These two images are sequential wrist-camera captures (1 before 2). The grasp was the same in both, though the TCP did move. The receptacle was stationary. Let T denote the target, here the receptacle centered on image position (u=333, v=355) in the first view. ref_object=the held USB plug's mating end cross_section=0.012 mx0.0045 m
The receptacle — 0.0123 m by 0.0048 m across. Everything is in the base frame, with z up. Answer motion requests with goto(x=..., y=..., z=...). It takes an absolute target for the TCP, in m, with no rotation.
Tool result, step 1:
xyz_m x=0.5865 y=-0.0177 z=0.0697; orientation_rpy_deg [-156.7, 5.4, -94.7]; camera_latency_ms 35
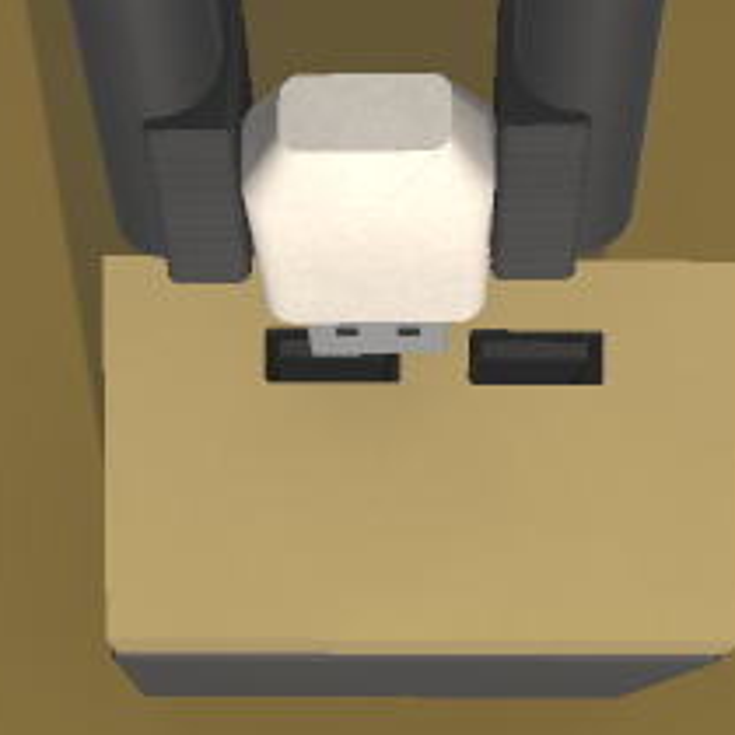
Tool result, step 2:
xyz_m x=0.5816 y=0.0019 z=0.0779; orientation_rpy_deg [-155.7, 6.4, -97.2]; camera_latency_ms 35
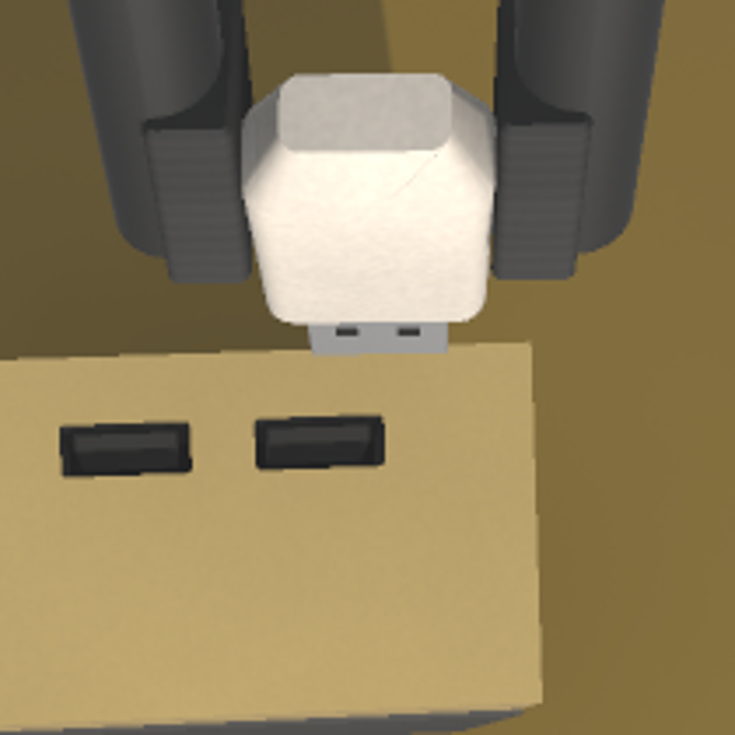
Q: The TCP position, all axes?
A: x=0.5816 y=0.0019 z=0.0779
